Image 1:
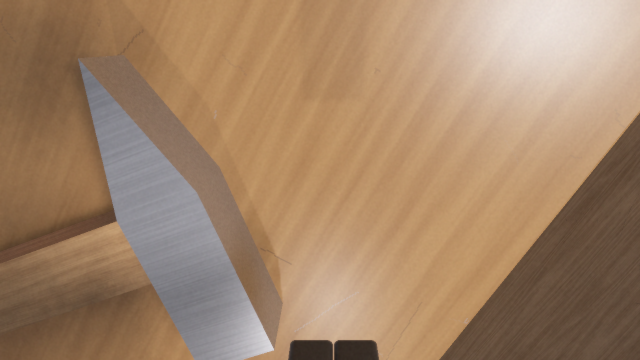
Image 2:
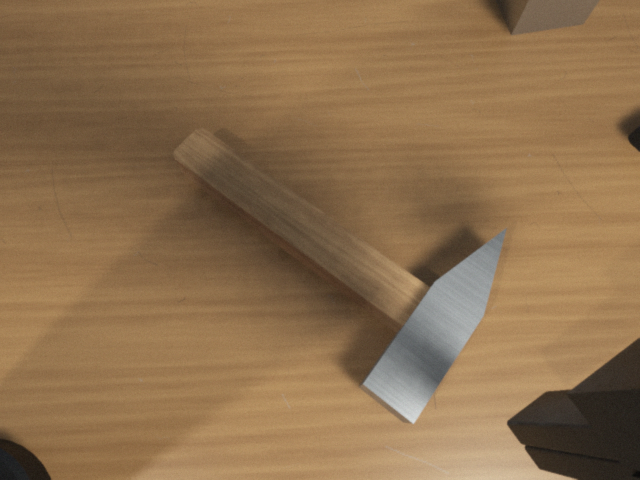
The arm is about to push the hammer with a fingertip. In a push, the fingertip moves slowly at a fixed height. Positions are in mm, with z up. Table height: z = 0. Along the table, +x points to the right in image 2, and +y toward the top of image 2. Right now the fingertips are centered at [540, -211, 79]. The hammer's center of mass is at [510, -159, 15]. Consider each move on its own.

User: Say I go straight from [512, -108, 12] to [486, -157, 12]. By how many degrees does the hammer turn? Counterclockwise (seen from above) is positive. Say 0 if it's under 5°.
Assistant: 40

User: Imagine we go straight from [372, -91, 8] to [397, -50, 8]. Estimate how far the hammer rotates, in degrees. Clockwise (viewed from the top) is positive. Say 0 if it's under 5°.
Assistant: 13

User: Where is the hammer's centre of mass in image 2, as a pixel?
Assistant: [419, 321]

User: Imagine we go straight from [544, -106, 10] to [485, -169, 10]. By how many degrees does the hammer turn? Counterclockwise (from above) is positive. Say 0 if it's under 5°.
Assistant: 21

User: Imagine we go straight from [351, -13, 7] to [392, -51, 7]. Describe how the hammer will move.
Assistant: It slides along with almost no turn.

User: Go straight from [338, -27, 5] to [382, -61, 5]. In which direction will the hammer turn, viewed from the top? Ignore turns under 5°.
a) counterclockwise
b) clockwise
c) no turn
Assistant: c

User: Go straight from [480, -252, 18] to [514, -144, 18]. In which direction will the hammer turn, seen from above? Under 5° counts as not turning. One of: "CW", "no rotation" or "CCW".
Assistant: no rotation

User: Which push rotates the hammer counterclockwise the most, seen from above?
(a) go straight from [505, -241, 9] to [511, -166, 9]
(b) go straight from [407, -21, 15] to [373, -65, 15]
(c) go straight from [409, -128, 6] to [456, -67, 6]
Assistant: (b)
